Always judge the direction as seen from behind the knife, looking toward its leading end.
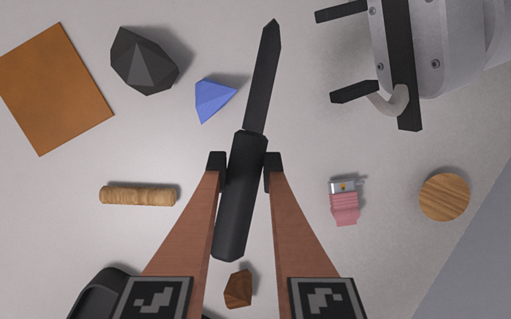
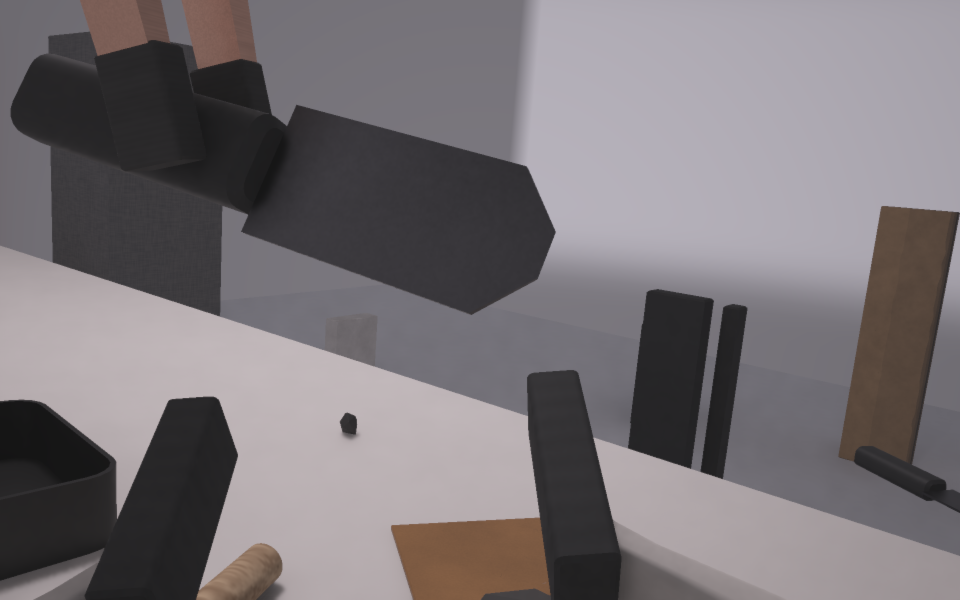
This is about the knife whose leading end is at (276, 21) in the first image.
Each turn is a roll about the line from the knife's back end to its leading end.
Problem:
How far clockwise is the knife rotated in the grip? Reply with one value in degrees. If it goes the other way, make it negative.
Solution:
-22
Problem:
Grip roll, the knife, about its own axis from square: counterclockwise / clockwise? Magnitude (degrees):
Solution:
22 deg counterclockwise
